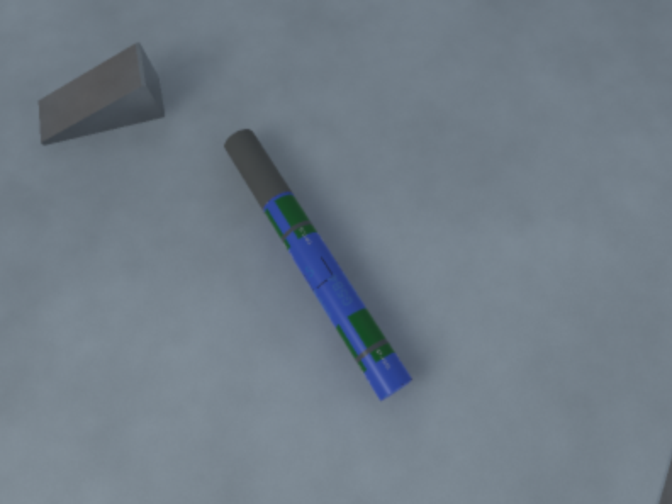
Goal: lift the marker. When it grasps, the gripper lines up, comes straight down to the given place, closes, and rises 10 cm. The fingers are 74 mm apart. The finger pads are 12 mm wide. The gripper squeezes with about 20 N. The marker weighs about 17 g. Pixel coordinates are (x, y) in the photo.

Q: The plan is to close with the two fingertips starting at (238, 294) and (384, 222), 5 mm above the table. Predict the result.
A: It's held firmly, and lifts cleanly.
